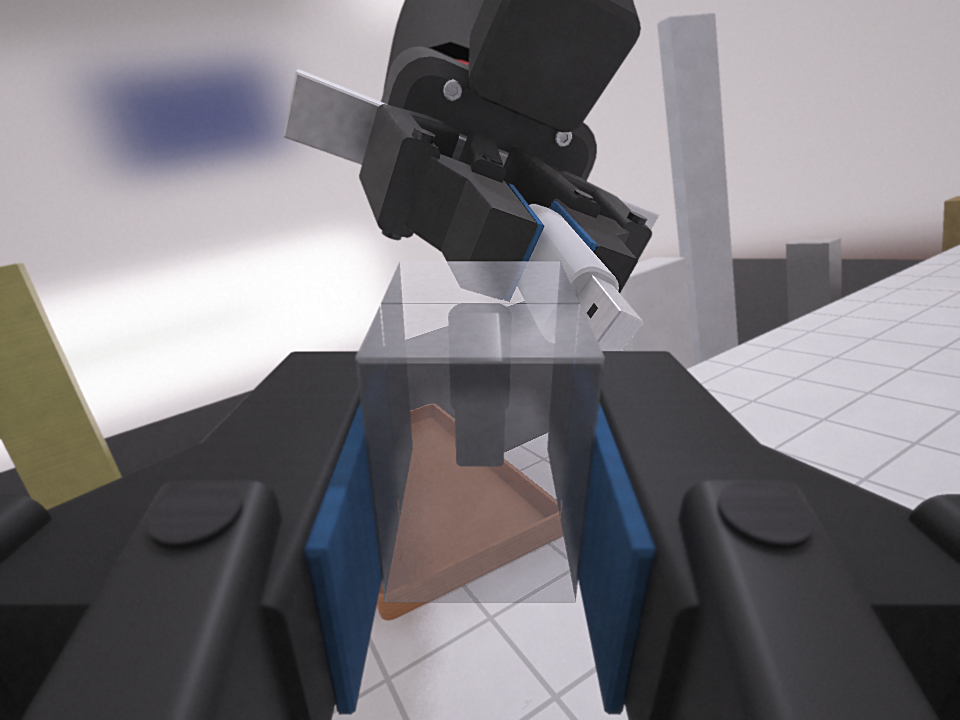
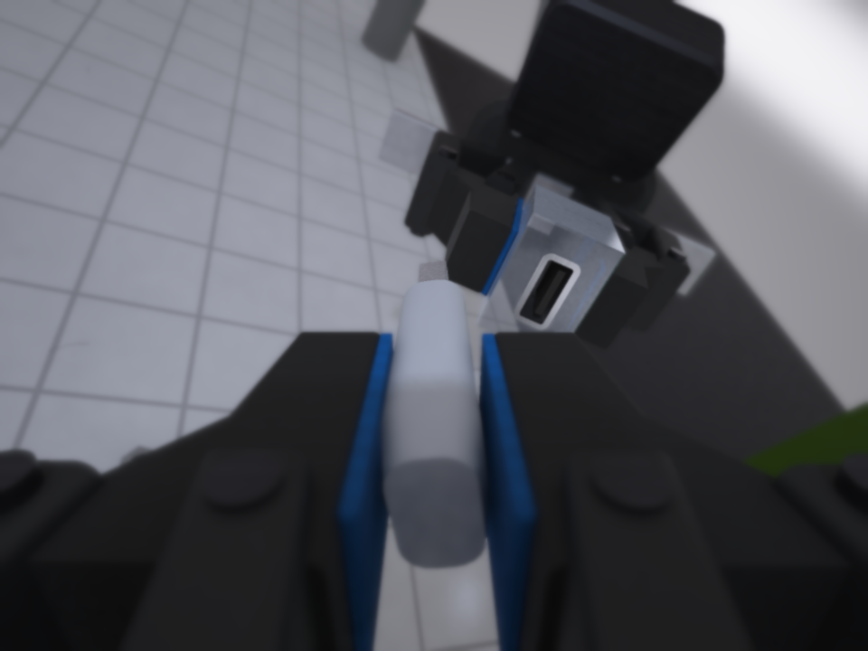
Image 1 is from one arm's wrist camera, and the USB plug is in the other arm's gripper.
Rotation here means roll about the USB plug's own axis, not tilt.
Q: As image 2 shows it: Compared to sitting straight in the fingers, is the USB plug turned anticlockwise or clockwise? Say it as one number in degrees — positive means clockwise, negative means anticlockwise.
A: -8
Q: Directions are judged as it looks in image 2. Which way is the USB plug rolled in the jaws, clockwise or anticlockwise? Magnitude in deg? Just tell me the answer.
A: anticlockwise, 8°
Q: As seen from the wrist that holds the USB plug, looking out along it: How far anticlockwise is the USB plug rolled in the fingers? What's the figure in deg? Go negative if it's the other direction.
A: 8
